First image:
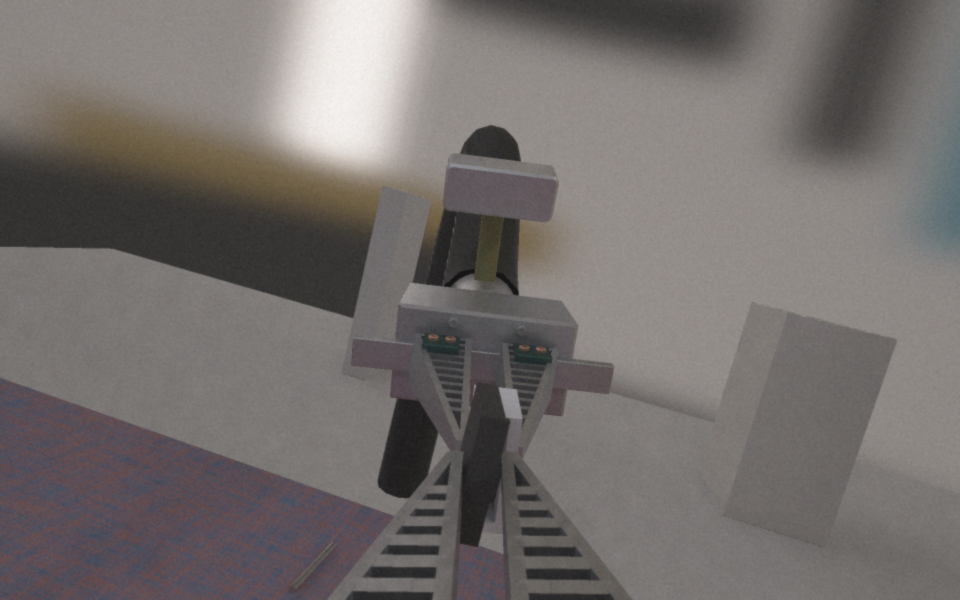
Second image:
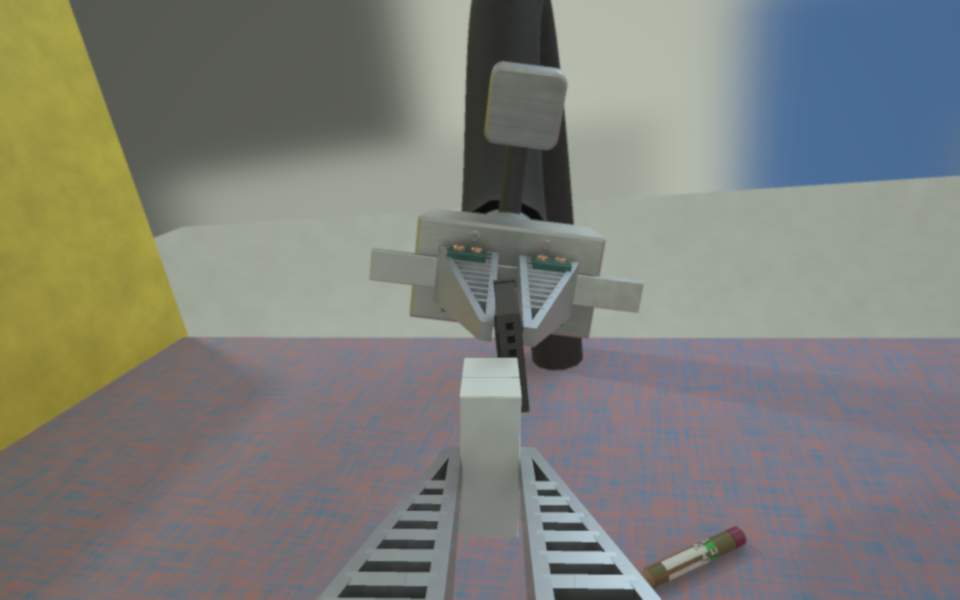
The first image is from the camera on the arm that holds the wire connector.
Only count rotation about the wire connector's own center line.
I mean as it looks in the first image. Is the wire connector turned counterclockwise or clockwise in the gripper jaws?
clockwise
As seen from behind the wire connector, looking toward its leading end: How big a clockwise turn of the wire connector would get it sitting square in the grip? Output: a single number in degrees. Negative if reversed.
-13
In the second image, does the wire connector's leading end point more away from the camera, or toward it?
toward
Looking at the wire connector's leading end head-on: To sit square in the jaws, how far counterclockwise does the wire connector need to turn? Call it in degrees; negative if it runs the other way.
-13
